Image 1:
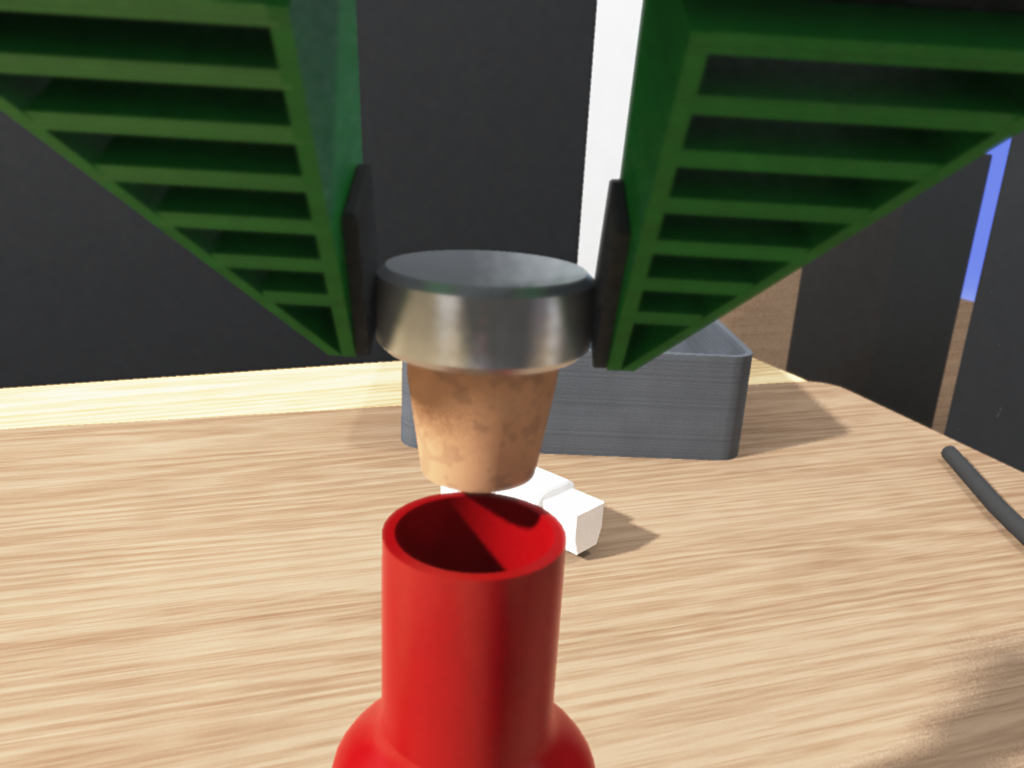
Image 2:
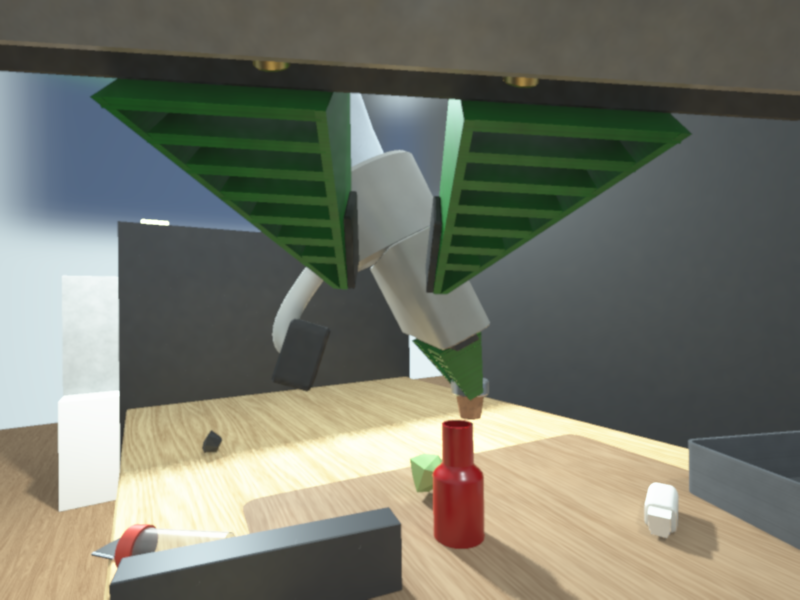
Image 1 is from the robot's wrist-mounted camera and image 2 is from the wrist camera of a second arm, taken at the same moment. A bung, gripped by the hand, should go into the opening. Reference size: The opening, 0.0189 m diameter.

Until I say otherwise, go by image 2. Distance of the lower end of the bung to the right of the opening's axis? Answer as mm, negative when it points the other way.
9

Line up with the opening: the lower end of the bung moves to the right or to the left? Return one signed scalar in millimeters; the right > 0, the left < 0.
-9

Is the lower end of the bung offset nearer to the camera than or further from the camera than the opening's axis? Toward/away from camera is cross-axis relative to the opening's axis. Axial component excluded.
further

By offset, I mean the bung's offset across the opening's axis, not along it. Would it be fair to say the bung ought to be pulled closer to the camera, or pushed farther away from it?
pulled

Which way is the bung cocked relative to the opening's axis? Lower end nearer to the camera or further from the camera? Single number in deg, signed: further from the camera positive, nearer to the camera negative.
0
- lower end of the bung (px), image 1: (478, 468)
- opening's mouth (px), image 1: (474, 531)
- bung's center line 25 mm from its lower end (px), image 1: (486, 274)
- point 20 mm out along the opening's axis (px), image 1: (481, 370)
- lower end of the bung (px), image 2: (470, 417)
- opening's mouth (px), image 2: (457, 423)
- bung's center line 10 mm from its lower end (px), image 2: (470, 402)
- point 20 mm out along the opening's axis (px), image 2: (457, 394)
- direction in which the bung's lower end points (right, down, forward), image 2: [0.01, 1.00, -0.01]
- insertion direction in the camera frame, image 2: [0.01, 1.00, -0.01]
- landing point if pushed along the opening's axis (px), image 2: (470, 422)
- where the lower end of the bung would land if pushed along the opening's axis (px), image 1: (477, 496)

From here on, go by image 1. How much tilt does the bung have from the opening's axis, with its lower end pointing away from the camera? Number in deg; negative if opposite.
0

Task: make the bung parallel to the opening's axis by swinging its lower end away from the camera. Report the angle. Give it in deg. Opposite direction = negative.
0
